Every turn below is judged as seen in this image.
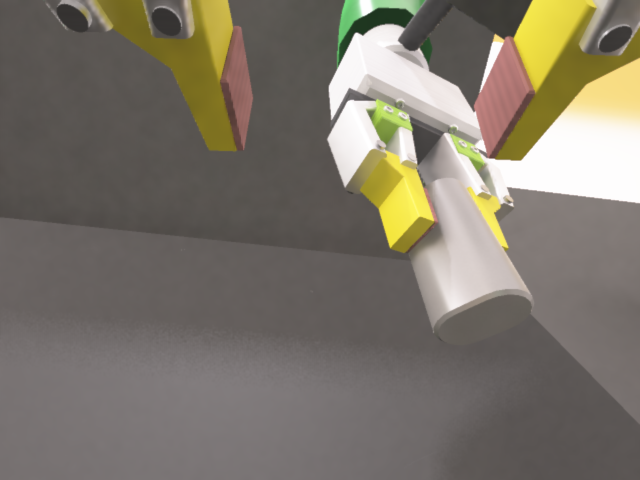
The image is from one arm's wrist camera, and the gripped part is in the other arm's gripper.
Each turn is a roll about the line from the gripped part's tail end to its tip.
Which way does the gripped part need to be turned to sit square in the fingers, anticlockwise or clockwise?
anticlockwise
